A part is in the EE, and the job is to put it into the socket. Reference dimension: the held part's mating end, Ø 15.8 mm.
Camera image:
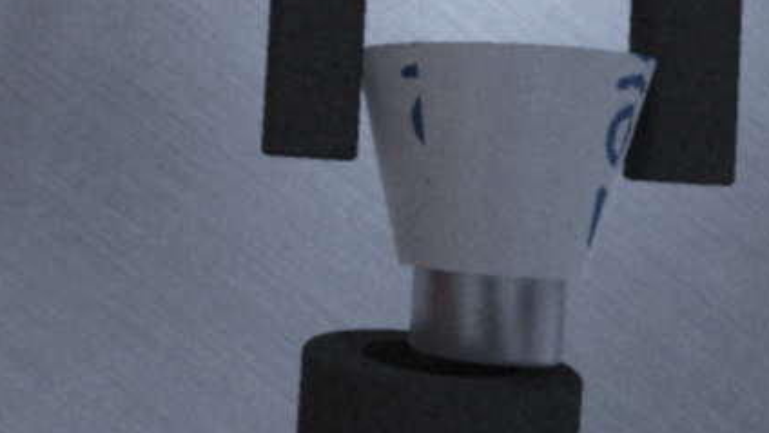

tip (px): (484, 354)
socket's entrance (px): (438, 358)
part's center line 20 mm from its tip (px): (494, 168)
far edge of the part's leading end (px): (484, 347)
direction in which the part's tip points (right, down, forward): [-0.07, 1.00, -0.05]
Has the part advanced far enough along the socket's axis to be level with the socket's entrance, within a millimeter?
yes
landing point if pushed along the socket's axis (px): (484, 362)
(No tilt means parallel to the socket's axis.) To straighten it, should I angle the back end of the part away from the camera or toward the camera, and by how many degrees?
Toward the camera, 5 degrees
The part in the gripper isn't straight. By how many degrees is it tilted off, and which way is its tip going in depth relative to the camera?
5°, tip toward the camera
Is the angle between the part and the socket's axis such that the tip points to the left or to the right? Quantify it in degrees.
1° right
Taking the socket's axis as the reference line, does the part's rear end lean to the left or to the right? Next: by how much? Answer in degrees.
1° left
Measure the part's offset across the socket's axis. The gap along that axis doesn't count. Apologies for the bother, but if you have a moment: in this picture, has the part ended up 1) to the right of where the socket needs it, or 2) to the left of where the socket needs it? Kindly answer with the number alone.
1
